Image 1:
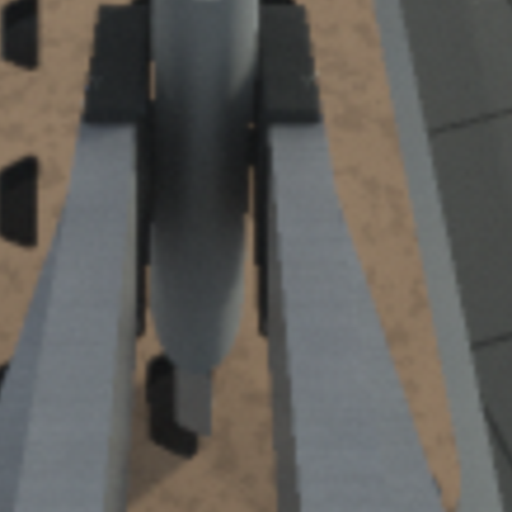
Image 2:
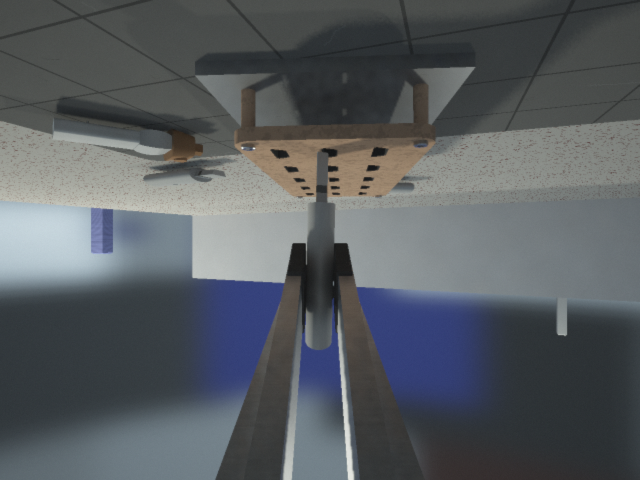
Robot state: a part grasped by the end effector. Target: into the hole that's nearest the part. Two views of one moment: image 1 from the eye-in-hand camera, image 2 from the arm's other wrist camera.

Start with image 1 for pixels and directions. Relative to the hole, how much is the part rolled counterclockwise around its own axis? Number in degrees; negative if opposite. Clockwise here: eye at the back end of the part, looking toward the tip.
-4
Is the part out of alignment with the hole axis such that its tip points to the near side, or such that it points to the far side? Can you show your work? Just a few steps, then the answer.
If it were straight, the part would be seen about 34° from end-on
It's seen about 37° from end-on
Its back end leans 37 - 34 = 3° to the far side, so its tip points to the near side
Answer: near side
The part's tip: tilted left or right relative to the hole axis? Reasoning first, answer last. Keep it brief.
Tip at [193, 388]
50 mm back along its center line: [202, 91]
If it were straight, that would be at [190, 106]
The difference has a component of 13.0 px right
At about 9.72 px/mm, that's 13.0 / 9.72 = 1.3 mm
Its back end leans asin(1.3 / 50) = 1° that way, so its tip points left
Answer: left
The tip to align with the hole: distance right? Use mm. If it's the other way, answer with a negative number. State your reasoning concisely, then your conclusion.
Tip at [193, 388], hole at [170, 399]
Gap along the axis ≈ 0.5 mm
Pushed straight in, it lands at [193, 390]
Its miss has a component of 23.1 px right
Scale that way ≈ 8.21 px/mm
Offset = 23.1 / 8.21 = 2.8 mm
Answer: -2.8
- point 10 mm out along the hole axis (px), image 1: [169, 351]
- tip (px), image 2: [322, 155]
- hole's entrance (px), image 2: [329, 153]
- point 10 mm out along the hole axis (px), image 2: [330, 179]
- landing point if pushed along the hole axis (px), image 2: [322, 154]
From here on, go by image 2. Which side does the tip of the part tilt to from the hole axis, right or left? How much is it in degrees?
right, 2°
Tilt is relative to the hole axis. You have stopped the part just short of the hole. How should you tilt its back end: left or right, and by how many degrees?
Right, 2°
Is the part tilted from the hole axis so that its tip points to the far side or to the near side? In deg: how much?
near side, 2°
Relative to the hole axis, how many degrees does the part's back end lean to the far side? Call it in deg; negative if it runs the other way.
2
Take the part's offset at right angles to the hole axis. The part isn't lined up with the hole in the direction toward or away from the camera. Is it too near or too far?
Too far
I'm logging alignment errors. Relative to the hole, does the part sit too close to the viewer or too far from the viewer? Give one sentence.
It sits too far from the viewer.
